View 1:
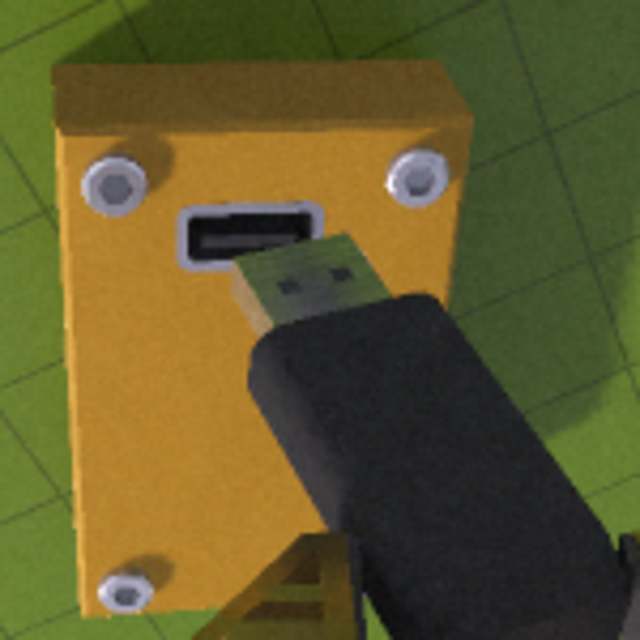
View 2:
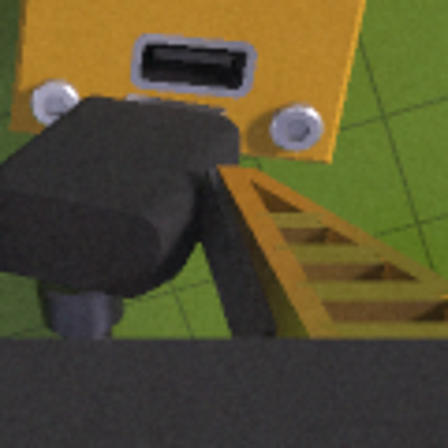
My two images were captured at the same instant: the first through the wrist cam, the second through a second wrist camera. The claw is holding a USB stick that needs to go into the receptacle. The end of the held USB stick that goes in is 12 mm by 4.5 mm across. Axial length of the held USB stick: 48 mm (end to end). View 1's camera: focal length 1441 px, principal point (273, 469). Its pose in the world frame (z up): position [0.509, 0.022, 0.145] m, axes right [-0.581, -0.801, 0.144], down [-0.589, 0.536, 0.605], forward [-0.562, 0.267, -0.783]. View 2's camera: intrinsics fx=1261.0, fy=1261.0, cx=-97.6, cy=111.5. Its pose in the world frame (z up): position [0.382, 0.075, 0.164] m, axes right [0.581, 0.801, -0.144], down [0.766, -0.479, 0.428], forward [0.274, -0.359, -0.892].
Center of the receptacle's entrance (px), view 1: (250, 236)
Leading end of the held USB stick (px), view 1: (289, 261)
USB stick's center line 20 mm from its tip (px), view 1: (380, 402)
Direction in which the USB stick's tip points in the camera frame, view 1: [-0.39, -0.70, 0.60]
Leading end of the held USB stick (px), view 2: (175, 118)
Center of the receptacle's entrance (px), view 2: (192, 65)
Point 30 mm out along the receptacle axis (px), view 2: (210, 179)
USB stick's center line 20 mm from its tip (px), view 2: (137, 160)
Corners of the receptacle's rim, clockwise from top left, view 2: (143, 41), (248, 51), (241, 89), (138, 79)
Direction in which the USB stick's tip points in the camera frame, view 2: [0.39, -0.22, 0.89]
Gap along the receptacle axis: 10 mm
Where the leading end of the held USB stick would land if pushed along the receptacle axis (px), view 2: (171, 83)
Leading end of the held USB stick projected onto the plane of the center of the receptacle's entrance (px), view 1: (274, 212)
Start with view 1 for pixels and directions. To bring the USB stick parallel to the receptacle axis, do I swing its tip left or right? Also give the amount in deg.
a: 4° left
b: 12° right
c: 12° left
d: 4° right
b
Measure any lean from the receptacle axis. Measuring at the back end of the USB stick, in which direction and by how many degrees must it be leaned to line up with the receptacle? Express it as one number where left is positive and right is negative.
+12°
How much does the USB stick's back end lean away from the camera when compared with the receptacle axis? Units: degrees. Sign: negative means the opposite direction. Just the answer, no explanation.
15
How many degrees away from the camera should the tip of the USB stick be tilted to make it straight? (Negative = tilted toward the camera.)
15°
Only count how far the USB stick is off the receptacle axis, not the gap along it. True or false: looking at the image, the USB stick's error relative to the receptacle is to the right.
True
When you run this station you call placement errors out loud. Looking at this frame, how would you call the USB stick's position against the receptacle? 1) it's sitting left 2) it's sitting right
2
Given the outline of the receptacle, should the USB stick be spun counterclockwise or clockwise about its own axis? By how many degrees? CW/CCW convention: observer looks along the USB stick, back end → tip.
2° clockwise
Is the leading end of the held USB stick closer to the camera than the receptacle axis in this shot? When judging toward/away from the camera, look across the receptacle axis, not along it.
Yes
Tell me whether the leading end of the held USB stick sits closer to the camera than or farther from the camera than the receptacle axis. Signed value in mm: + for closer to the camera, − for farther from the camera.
2
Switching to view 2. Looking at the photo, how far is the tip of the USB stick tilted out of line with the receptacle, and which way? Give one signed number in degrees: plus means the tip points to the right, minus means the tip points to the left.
12°
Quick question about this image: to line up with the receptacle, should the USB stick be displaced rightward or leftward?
It should be displaced rightward.
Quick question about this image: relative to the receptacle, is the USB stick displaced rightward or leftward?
It's displaced leftward.
